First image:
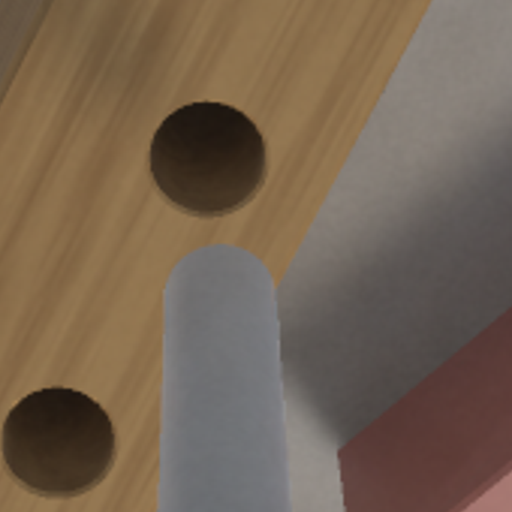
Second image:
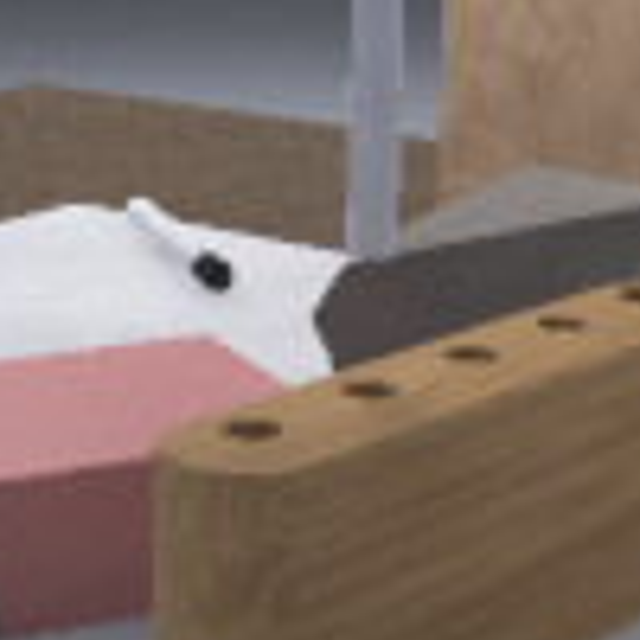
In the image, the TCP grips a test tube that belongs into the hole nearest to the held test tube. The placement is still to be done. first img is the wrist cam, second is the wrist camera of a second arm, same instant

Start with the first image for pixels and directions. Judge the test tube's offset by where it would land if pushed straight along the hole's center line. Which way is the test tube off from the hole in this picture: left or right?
right

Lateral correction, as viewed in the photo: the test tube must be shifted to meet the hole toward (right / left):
Left

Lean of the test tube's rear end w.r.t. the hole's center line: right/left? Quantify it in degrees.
0 degrees

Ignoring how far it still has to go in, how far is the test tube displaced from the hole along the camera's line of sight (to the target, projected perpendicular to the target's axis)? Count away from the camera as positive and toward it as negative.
+3 mm

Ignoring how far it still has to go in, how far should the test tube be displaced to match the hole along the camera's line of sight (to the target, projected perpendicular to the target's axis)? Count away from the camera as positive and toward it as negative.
-3 mm
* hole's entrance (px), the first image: x=207, y=158
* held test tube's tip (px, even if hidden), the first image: x=219, y=291
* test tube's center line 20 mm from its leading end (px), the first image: x=222, y=408
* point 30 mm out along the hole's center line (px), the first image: x=210, y=296
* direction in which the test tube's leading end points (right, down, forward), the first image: [-0.02, -0.24, 0.97]
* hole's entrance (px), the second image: x=368, y=389
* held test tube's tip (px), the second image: x=371, y=253
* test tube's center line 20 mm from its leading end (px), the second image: x=374, y=130
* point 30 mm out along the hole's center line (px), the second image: x=372, y=207
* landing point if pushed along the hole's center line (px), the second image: x=368, y=383
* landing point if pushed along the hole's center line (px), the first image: x=216, y=192

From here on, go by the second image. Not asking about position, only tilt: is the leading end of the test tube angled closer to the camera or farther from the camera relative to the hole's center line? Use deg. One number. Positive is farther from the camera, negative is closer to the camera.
-1

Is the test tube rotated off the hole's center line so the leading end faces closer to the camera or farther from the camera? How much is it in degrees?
1 degree closer
